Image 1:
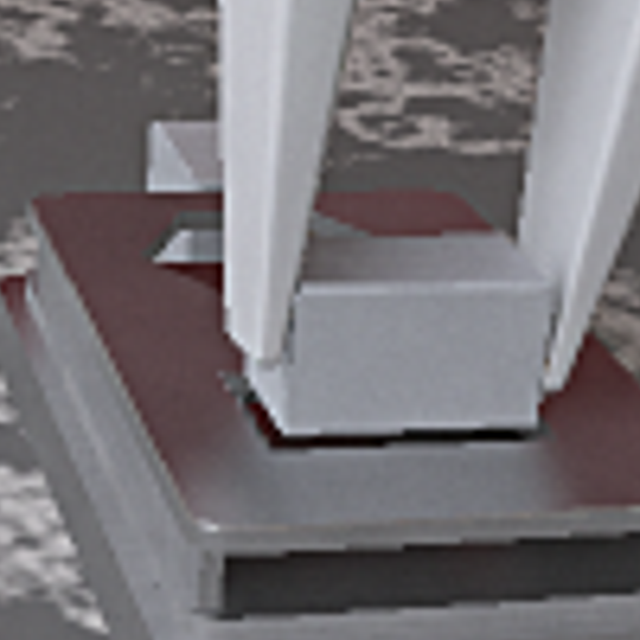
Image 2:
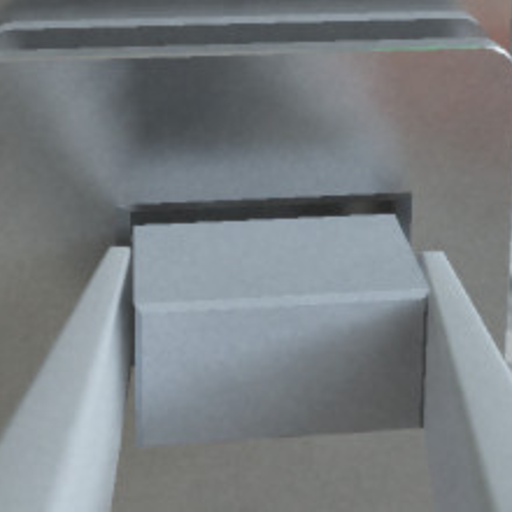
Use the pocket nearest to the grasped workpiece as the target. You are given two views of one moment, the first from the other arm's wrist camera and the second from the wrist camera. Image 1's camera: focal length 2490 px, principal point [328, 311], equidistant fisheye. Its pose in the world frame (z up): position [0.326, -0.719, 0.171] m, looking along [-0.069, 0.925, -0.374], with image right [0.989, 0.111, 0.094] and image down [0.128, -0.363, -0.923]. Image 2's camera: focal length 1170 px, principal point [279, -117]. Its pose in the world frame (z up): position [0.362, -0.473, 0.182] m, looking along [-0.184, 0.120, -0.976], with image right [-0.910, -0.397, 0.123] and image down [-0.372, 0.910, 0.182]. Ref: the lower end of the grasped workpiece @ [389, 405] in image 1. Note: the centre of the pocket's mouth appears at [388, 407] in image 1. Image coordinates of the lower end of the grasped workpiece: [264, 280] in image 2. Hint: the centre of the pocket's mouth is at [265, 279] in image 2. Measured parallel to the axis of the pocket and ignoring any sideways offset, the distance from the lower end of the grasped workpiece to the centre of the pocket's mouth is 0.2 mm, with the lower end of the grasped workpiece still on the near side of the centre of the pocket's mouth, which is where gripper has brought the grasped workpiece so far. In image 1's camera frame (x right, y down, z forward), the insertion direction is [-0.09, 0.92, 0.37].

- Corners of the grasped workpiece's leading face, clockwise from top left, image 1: [252, 383], [484, 376], [527, 428], [286, 437]
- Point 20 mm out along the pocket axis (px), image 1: [403, 274]
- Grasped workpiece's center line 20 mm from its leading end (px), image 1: [404, 272]
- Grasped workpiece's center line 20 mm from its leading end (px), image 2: [282, 362]
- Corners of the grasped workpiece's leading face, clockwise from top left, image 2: [140, 228], [387, 216], [383, 331], [141, 345]
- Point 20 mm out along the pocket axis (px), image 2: [283, 361]
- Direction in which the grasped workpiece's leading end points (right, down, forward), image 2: [-0.12, -0.18, 0.98]
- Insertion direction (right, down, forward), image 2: [-0.12, -0.18, 0.98]
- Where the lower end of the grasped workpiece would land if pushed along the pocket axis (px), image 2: [264, 280]
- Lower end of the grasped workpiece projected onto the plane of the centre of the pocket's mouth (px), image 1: [389, 406]

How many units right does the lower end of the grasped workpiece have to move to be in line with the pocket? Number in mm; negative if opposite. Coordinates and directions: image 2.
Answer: 0

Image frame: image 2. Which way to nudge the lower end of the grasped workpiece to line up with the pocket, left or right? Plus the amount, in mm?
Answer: 0 mm
